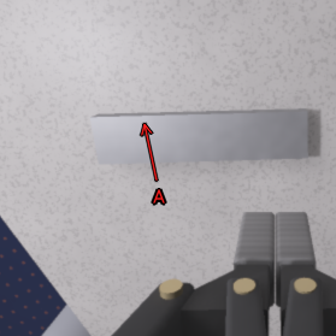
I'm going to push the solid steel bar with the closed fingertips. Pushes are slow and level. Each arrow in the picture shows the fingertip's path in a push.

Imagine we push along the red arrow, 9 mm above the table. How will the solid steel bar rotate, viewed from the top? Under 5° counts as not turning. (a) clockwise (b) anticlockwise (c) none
a
